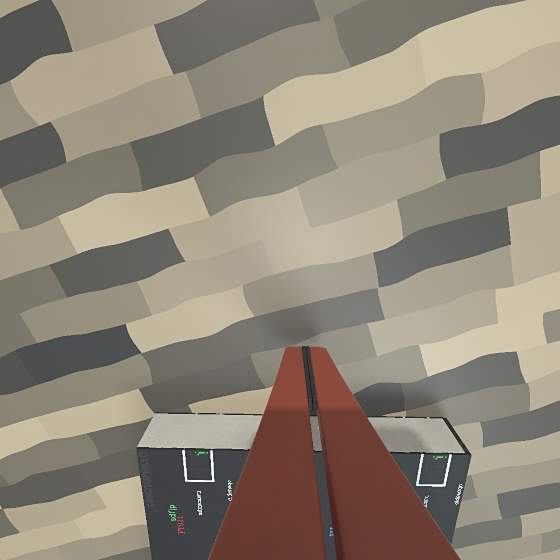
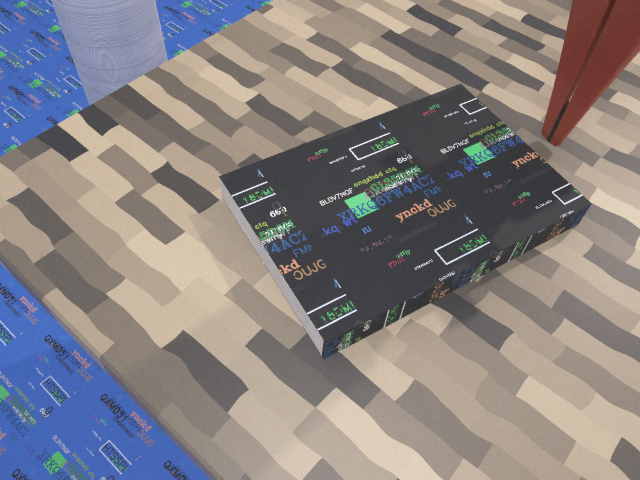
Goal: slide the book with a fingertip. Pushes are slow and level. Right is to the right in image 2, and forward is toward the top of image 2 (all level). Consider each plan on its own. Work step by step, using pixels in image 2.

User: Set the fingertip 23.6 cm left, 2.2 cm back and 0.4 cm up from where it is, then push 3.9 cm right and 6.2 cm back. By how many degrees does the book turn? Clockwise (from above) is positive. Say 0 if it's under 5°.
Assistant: Center of mass: (402, 200)
Path: (215, 148) to (268, 222)
Looking along the push, its line passes 8.1 cm right of the center of mass.
Pushing on the right turns it counterclockwise.
Answer: -18

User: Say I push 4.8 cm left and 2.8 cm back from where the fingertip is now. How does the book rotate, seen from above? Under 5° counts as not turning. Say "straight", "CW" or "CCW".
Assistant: Center of mass: (402, 200)
Path: (549, 140) to (490, 167)
The line of the push goes through the center of mass.
That leaves almost no lever to turn it.
Answer: straight
